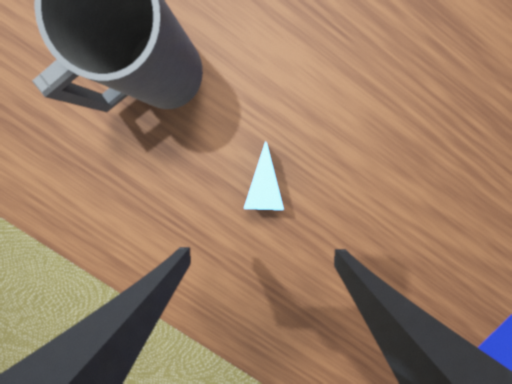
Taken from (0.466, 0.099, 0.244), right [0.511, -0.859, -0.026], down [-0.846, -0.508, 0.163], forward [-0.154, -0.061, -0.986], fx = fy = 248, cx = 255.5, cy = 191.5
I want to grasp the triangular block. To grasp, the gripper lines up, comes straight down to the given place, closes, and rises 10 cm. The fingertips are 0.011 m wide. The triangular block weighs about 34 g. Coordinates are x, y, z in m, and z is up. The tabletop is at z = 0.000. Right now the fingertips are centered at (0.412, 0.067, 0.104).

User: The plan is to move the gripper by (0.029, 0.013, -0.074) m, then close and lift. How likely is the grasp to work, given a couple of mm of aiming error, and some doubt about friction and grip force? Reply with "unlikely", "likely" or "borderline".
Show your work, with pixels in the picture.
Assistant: Open fingertips: (217, 186) and (316, 186)
Their height above the table: 0.030 m
Way in: clear.
The fingers overlap it by 0.010 m from their tips.
Width at the pads: 0.025 m
Once gripped, the pads press on it about 15° from head-on.
Weight: about 34 g
Center of mass: (264, 183), 0.001 m horizontally from the middle of where it's gripped
The pads can hold that.
Answer: likely

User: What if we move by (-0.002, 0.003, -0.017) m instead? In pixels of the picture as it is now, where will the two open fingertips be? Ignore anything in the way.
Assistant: (193, 244) and (322, 246)

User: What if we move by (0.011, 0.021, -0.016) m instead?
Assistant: (177, 215) and (309, 216)

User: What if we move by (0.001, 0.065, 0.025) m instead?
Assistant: (60, 210) and (236, 211)
